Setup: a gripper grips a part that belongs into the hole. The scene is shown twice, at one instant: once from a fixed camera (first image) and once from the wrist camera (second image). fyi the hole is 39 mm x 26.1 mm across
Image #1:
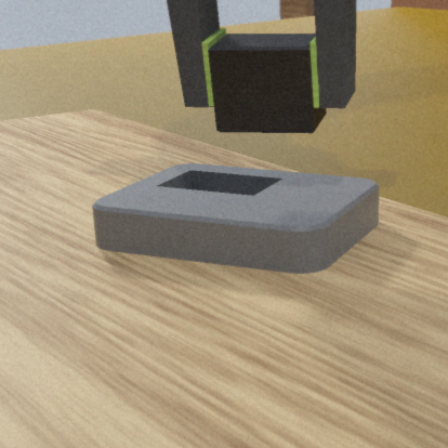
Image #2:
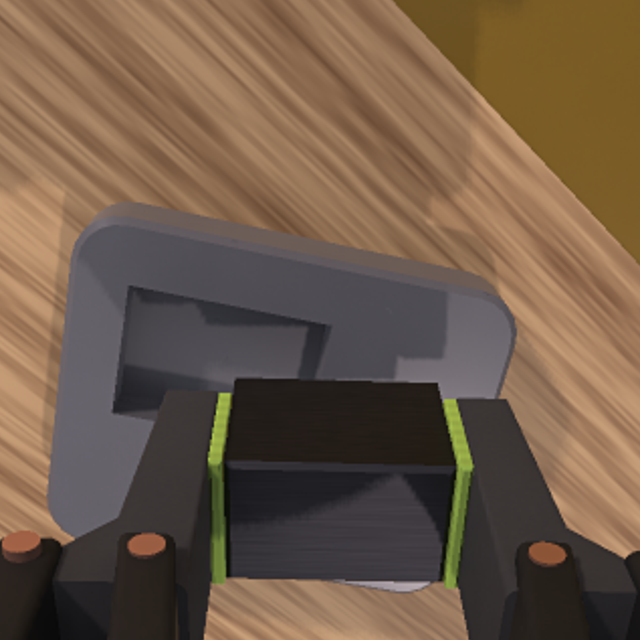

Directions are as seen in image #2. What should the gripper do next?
Swing the part's tail end 6 deg nearer to the camera, pivoting on its leading end. Roll it 10 deg clockwise, as seen from its tail end. Move the part 21 mm to the left and 3 mm nearer to the camera. Then slide it straight in.

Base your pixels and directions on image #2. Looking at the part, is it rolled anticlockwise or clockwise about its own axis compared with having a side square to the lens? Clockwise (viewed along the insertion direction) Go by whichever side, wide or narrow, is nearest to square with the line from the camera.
Clockwise

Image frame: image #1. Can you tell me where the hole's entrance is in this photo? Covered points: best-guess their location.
(220, 182)

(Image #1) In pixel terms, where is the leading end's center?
(272, 124)

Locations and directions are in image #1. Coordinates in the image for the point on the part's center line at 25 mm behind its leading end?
(267, 52)

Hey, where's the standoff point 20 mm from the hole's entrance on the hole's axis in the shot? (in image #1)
(217, 127)

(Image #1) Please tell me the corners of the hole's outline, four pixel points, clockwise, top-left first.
(155, 186), (190, 170), (283, 178), (253, 195)

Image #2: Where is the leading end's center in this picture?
(334, 433)

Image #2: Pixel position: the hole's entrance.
(220, 370)

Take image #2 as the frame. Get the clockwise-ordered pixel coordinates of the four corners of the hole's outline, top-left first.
(128, 285), (332, 325), (305, 448), (111, 413)

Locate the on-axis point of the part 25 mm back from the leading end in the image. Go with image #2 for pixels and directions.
(337, 511)

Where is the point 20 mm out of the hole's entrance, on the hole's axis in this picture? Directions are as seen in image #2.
(214, 408)

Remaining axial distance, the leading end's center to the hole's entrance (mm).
23 mm

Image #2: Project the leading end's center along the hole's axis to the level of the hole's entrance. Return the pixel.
(328, 388)

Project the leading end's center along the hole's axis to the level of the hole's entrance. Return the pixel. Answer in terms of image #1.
(274, 186)

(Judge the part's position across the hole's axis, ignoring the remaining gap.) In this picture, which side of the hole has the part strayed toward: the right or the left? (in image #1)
It has strayed toward the right.

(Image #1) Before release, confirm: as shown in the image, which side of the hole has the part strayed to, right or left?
Right
